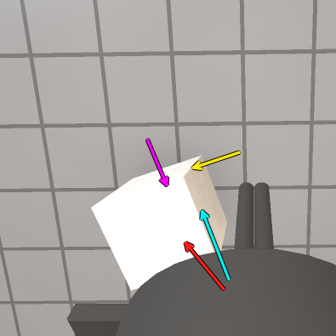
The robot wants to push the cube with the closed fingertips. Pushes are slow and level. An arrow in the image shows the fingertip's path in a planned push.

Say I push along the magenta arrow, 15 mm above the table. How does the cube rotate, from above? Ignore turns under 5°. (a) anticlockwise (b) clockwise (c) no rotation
c
